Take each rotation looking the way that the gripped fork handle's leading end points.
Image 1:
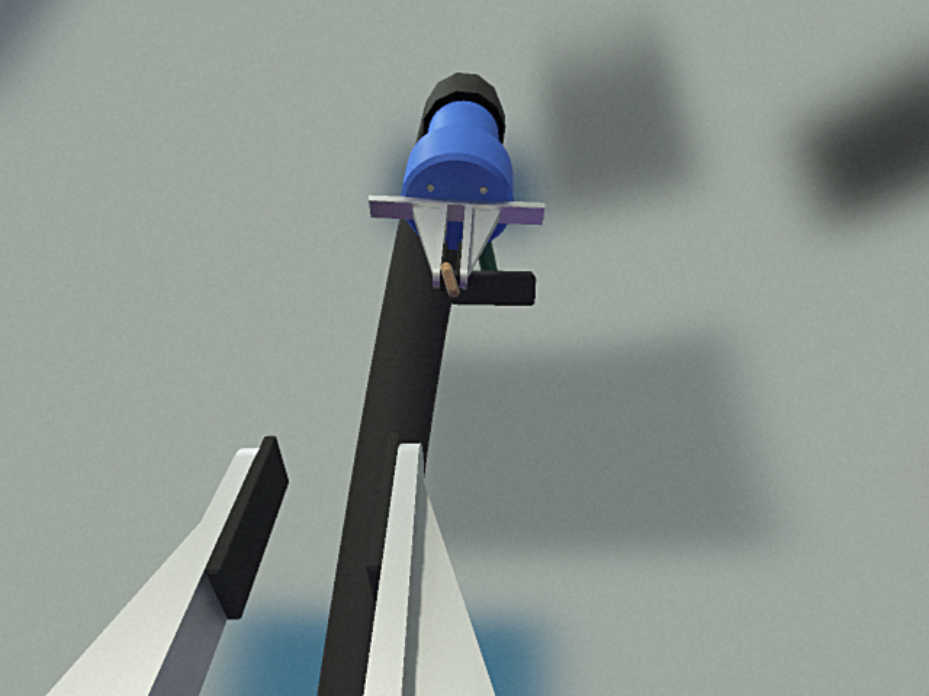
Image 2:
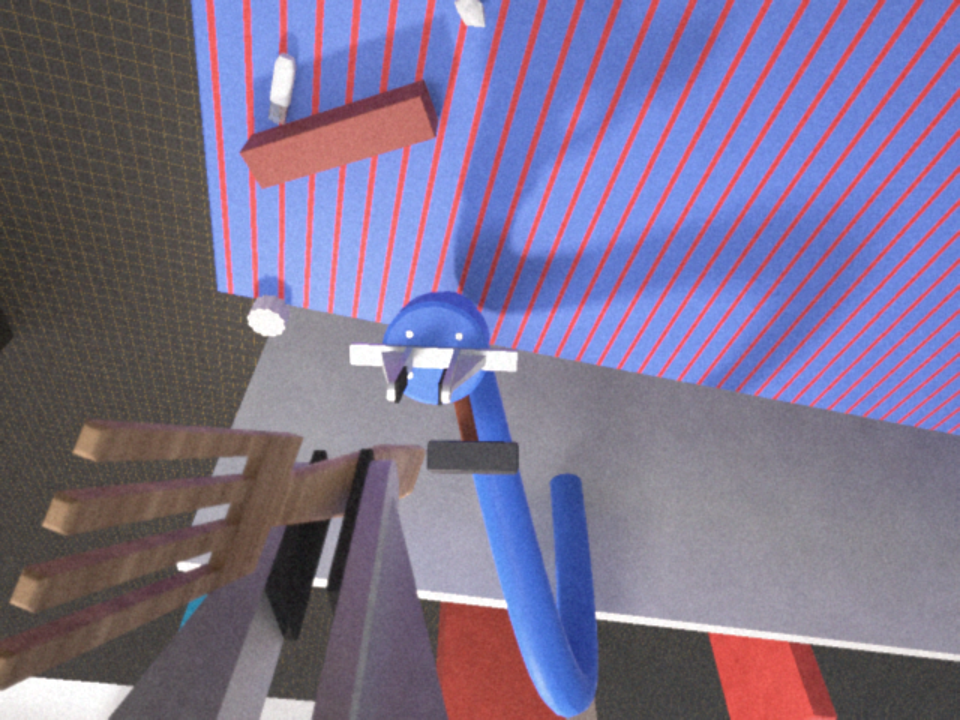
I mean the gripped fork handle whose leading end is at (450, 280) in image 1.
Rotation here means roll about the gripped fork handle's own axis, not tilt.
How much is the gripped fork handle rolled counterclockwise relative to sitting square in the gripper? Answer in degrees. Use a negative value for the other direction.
-20
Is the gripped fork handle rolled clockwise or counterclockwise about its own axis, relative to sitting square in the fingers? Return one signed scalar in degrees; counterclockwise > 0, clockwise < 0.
-20
